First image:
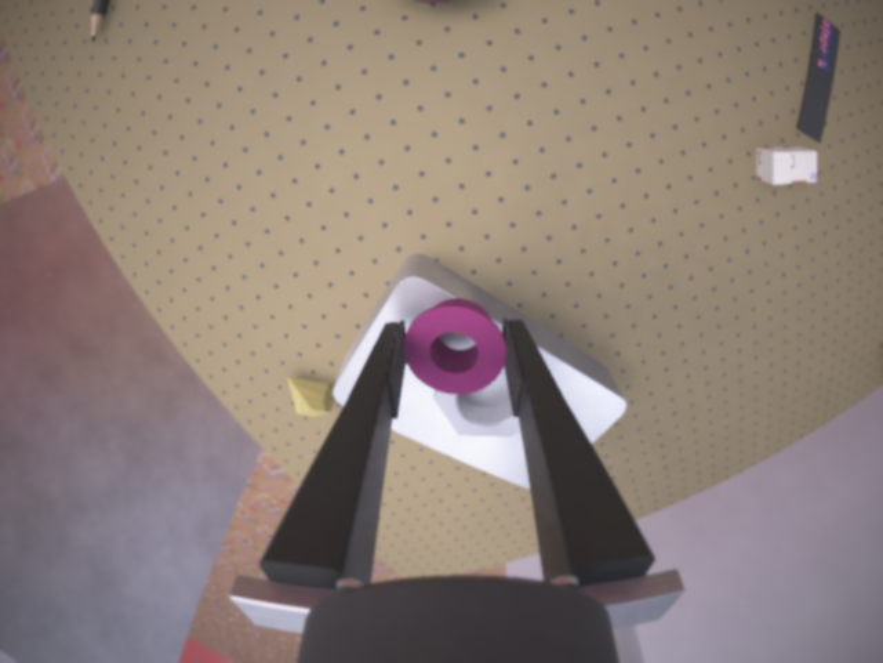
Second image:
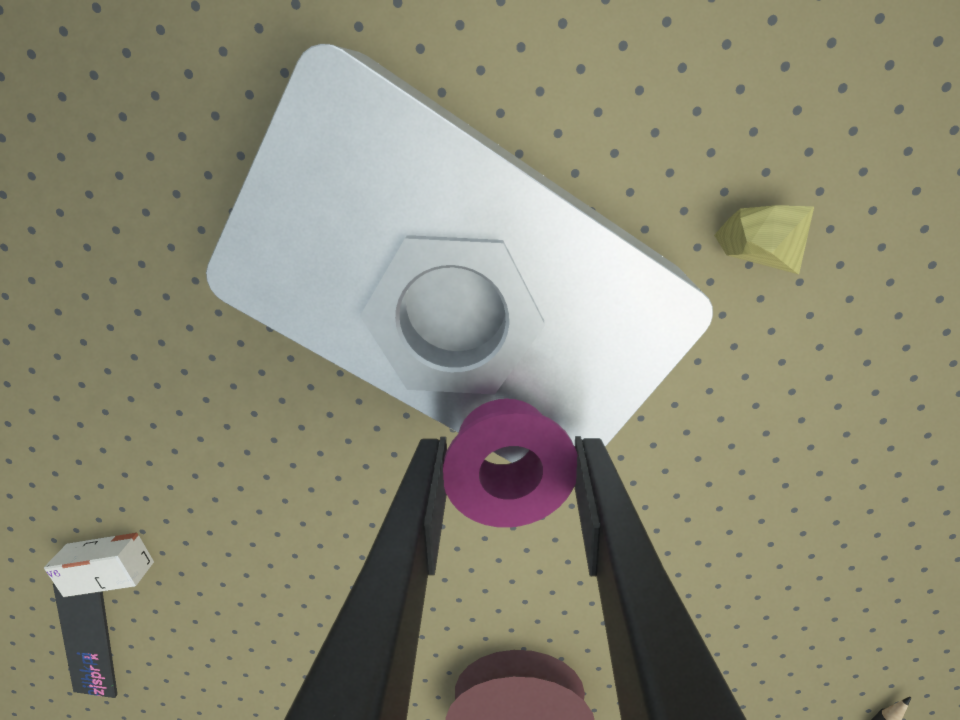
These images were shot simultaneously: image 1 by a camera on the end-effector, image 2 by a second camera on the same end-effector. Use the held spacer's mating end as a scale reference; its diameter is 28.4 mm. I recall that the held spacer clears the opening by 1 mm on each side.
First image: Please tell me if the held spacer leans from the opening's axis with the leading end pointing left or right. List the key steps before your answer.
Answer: Leading end at (458, 330)
10 mm back along its center line: (456, 342)
If it were straight, that would be at (459, 343)
The difference has a component of 3.2 px left
At about 2.61 px/mm, that's 3.2 / 2.61 = 1.2 mm
Its back end leans asin(1.2 / 10) = 7° that way, so its leading end points right
Final answer: right

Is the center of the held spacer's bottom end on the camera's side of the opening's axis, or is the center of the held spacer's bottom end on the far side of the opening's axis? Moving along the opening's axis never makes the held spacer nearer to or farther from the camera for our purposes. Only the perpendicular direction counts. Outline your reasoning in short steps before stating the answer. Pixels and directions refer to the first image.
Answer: The first image: leading end at (458, 330), opening at (490, 400)
The second image: leading end at (503, 439), opening at (452, 320)
Let g be the gap along the axis, d the offset away from the first image's camera, and s the offset to the right in the first image
s ≈ -10.7 mm
In the first image it looks -29.5 mm out along the axis: 0.63 g + 0.77 d + 0.03 s = -29.5
In the second image it looks 31.6 mm out along the axis: 0.36 g - 0.87 d + 0.32 s = 31.6
Solving: g = 1.9 mm, d = -39.5 mm
Final answer: camera's side

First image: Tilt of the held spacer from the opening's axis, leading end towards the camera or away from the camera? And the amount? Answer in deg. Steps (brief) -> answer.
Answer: If it were straight, the held spacer would be seen about 30° from end-on
It's seen about 30° from end-on
Its back end leans 30 - 30 = 0°
Final answer: 0 deg

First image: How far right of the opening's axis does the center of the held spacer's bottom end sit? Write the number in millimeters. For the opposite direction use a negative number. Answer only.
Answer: -10.7
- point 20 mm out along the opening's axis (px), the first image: (493, 430)
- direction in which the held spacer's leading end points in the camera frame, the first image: [0.14, -0.49, 0.86]
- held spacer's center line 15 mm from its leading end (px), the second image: (510, 468)
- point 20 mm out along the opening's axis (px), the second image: (445, 348)
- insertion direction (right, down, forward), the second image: [0.04, -0.41, 0.91]
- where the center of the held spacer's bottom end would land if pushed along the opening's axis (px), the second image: (503, 436)
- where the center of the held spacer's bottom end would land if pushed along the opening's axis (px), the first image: (458, 327)
